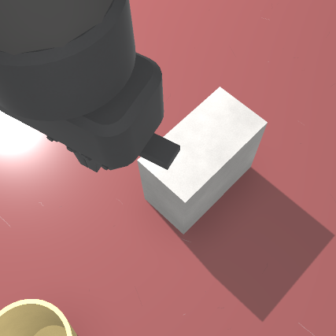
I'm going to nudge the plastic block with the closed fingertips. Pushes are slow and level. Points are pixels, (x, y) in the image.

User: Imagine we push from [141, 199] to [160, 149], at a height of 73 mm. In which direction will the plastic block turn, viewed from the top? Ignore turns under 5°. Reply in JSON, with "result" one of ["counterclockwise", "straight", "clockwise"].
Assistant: {"result": "clockwise"}
